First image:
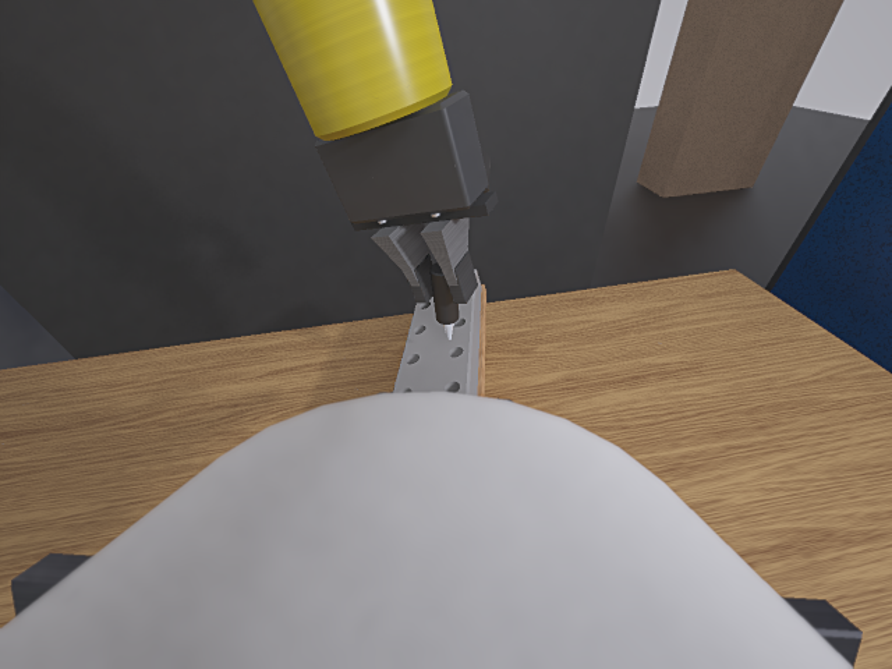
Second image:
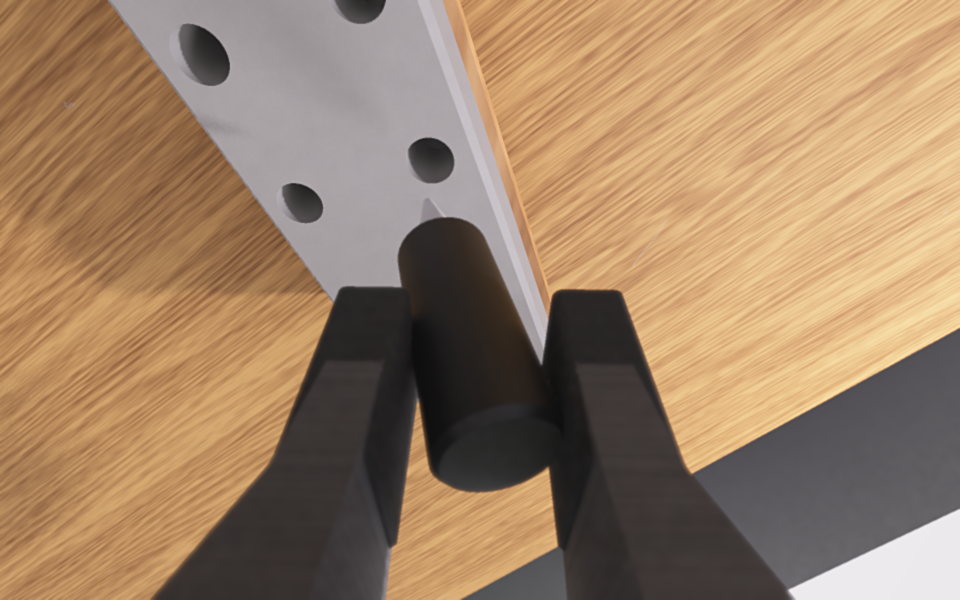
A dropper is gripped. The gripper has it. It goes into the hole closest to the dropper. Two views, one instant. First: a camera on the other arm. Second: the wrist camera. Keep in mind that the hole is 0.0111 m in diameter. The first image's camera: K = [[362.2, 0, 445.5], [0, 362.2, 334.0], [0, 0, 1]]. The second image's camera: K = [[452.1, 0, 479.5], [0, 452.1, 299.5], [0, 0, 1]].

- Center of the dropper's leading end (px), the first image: (449, 339)
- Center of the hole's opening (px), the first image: (455, 352)
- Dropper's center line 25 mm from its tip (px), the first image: (447, 312)
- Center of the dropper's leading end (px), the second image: (427, 202)
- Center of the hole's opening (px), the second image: (430, 161)
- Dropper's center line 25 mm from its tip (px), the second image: (448, 271)
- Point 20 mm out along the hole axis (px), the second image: (420, 206)
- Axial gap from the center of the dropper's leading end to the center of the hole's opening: 1.5 cm
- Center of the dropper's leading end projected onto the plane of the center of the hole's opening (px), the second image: (433, 169)
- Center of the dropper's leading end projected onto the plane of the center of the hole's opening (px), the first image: (455, 354)

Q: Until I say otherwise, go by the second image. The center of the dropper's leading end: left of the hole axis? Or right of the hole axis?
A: Right

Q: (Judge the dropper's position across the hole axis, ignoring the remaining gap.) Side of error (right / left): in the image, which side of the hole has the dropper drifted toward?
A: Right

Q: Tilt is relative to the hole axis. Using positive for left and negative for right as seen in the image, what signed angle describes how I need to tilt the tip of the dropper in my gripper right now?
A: -12.4°

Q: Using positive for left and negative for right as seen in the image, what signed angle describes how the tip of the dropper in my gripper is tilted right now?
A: 12.4°

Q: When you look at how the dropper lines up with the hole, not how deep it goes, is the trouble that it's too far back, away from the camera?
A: Yes

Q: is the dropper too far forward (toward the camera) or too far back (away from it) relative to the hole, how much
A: too far back, 2 mm

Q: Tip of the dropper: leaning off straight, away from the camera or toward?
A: Away

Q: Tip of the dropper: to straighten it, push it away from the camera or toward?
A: Toward

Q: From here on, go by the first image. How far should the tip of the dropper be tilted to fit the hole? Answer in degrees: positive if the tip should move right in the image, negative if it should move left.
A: +11.7°

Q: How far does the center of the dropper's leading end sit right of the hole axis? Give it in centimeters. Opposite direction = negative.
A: -0.1
